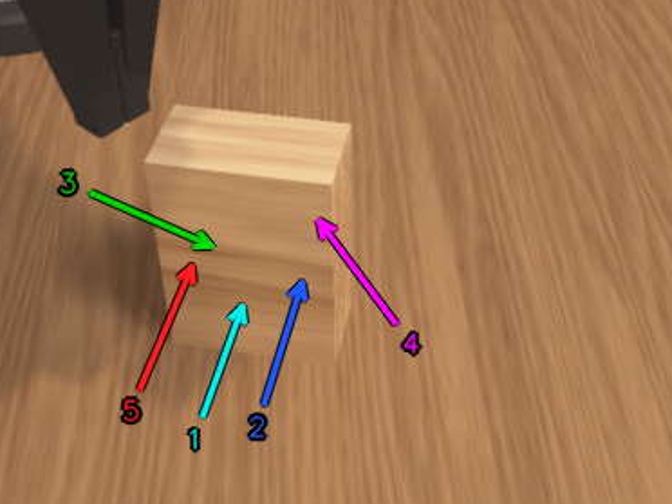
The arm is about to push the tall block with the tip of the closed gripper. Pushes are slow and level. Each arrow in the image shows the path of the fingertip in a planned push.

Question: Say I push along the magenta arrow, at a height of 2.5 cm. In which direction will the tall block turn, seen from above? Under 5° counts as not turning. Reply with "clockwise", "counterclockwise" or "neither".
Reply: counterclockwise
